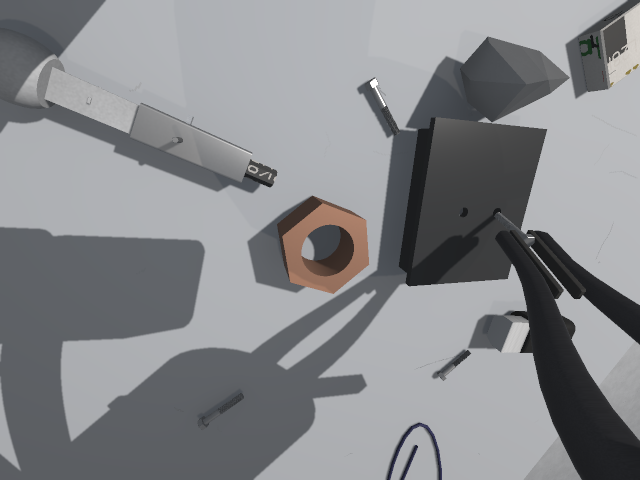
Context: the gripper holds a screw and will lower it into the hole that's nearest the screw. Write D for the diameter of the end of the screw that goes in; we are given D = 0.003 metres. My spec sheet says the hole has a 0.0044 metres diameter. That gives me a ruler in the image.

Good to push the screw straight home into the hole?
Not yet. Swing the screw's back end 17 degrees up in the image and 9 degrees away from the camera, pivoting on its leading end. Shift the screw 1.0 mm up in the image. Then guide it straight in.
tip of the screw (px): (497, 215)
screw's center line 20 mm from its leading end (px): (524, 238)
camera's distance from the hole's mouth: 15.4 cm

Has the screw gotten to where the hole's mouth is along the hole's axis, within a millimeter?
yes
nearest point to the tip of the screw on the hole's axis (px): (498, 212)
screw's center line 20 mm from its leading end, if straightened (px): (538, 227)
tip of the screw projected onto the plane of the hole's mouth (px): (496, 214)
